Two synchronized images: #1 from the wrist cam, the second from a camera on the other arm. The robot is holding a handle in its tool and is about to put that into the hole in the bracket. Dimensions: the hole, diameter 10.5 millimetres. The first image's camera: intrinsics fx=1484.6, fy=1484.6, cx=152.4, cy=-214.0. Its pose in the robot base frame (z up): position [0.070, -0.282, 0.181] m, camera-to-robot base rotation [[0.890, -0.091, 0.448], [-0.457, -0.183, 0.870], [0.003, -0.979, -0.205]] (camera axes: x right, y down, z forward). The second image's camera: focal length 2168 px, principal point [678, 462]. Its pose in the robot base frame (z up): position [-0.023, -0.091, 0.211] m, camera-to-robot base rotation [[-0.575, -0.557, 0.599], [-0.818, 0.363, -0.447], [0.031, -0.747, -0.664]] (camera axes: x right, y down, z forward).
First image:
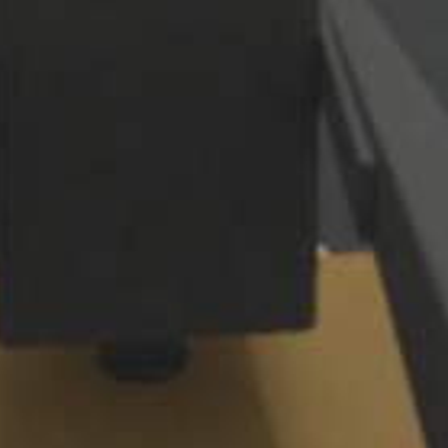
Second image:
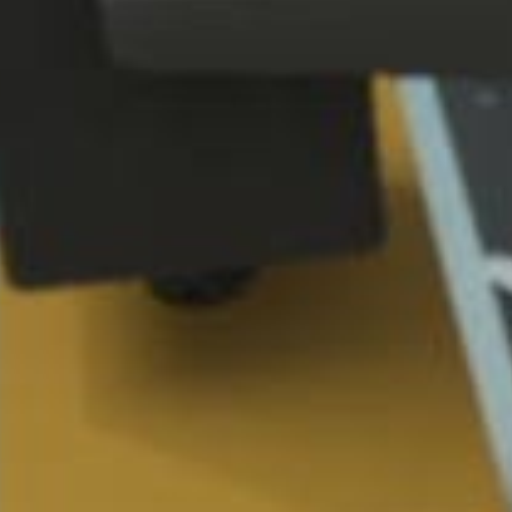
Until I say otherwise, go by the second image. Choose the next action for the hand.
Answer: It's lined up and straight, so push it straight in.
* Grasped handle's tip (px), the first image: [142, 353]
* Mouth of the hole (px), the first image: [142, 355]
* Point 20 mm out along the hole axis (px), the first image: [142, 186]
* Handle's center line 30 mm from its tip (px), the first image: [142, 95]
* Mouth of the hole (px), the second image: [201, 275]
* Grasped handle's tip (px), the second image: [202, 271]
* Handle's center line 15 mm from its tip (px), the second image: [183, 136]
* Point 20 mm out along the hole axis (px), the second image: [175, 92]
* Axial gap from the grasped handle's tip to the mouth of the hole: 0.4 mm
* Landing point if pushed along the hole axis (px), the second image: [203, 274]
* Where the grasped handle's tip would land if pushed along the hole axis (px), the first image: [142, 356]
